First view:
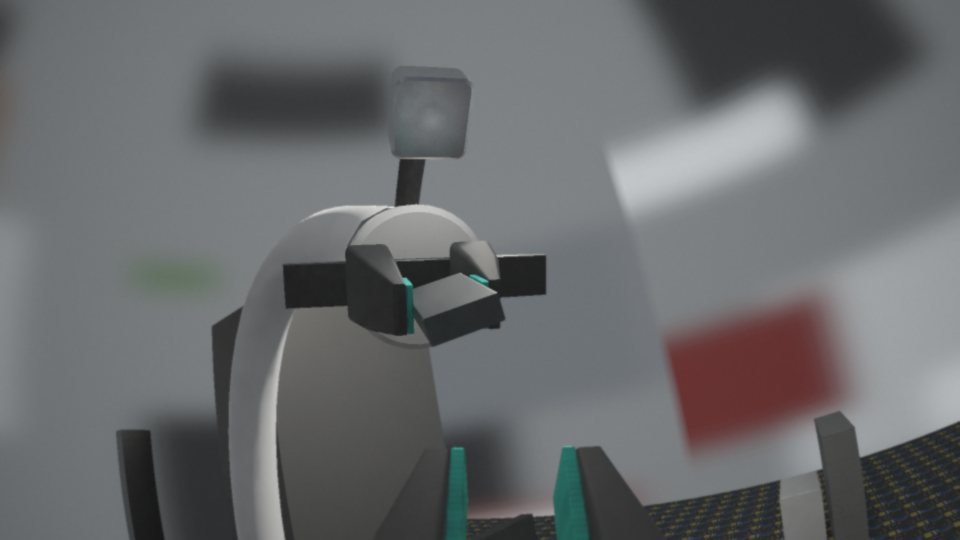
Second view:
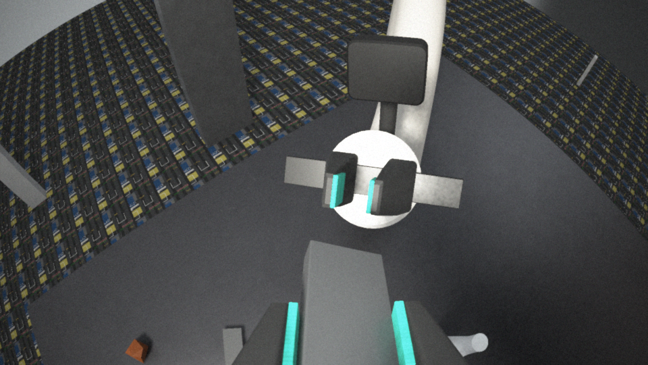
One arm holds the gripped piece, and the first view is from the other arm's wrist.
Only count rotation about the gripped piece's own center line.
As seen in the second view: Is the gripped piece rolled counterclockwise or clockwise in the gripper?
clockwise
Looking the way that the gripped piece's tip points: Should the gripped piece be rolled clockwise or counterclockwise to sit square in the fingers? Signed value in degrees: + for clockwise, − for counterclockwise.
-16
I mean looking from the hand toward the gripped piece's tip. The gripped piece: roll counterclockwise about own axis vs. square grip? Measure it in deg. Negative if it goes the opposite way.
-16
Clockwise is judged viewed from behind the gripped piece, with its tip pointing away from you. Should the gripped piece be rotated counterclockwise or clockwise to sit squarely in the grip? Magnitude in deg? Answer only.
16 degrees counterclockwise
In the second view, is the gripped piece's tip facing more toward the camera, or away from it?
away
